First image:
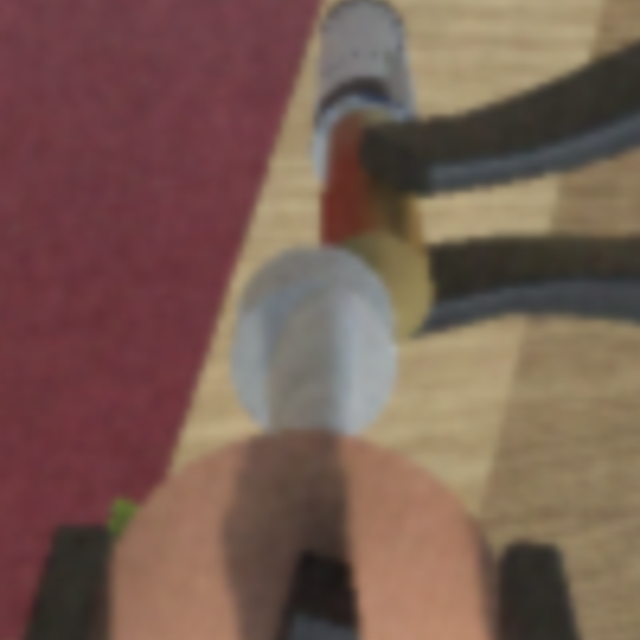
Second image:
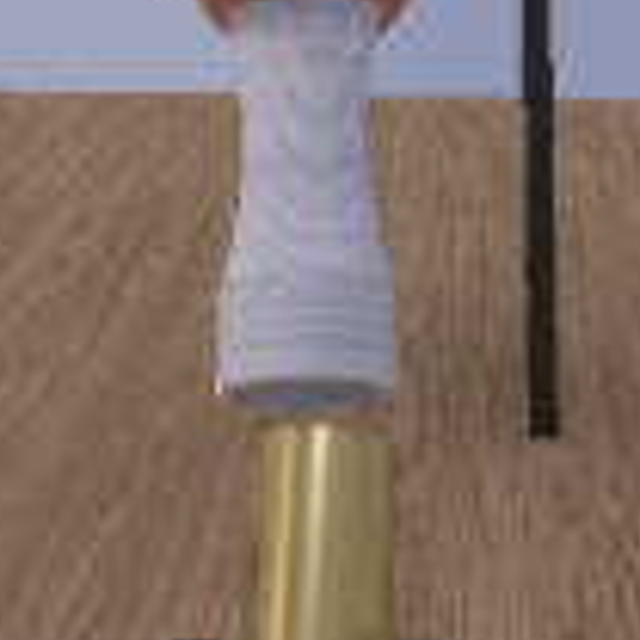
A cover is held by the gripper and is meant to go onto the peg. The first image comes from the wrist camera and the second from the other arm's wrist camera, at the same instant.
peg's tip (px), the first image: (374, 291)
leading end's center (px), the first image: (314, 321)
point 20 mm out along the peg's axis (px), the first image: (377, 366)
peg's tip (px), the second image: (327, 443)
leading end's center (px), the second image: (307, 396)
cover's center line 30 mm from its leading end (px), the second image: (304, 98)
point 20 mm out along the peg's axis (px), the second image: (340, 224)
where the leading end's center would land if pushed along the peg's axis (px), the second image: (303, 455)
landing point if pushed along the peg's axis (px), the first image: (315, 302)
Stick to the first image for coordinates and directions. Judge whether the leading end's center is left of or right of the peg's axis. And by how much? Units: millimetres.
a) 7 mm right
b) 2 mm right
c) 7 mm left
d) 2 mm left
c
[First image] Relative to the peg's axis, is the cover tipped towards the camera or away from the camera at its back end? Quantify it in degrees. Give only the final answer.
away, 5°
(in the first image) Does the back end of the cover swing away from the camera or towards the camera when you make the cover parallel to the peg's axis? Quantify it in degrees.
towards, 5°
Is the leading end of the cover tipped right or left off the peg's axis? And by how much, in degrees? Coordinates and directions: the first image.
0°
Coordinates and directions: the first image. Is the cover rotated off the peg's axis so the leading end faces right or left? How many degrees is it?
0°
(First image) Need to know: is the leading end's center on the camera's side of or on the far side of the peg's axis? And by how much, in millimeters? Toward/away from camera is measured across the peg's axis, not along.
far side, 1 mm
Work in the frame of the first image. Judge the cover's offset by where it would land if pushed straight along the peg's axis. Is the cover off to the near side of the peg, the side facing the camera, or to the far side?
far
